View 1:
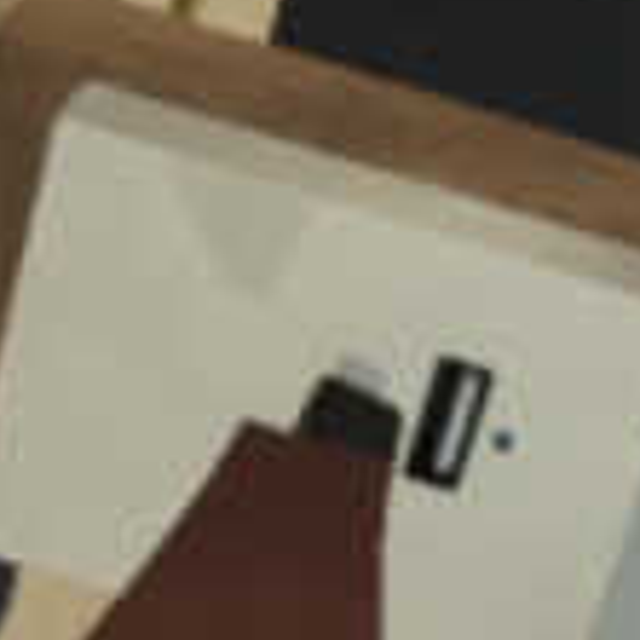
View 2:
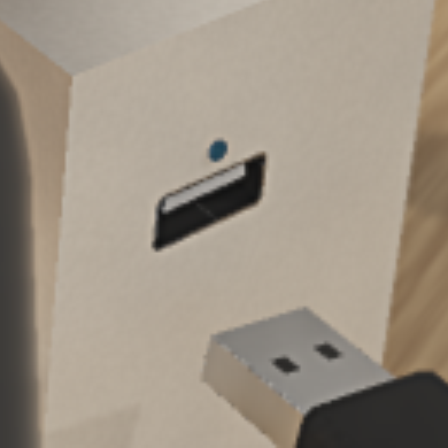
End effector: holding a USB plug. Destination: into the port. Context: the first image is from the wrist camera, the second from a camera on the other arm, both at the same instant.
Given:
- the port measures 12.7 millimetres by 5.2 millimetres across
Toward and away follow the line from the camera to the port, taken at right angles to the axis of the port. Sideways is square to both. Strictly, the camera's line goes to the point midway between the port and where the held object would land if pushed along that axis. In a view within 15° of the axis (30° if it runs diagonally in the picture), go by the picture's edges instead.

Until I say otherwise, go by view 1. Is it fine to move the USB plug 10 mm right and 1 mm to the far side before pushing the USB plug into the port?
Not yet. Turn the USB plug 11 degrees counterclockwise, as seen from its back end. Then make that move, and push it straight in.
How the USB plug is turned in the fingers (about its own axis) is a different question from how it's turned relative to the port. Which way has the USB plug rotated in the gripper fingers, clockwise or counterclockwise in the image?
Clockwise
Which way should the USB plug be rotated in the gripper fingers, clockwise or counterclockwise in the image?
Counterclockwise
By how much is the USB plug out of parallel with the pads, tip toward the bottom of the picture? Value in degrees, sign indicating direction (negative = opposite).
0
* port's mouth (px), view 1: (447, 424)
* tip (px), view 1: (338, 416)
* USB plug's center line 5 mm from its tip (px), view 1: (332, 436)
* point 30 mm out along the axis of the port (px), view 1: (423, 555)
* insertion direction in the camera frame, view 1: [0.07, -0.40, 0.91]
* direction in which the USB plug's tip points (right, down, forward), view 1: [0.06, -0.40, 0.91]
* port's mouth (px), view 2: (210, 200)
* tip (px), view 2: (252, 340)
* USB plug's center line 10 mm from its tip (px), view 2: (339, 413)
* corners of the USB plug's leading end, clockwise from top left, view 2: (209, 333), (305, 304), (294, 348), (198, 378)
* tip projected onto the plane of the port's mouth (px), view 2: (198, 294)
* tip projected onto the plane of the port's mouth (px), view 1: (345, 390)
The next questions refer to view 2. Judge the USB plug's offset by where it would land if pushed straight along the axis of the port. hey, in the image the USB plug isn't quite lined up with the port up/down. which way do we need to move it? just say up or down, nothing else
up
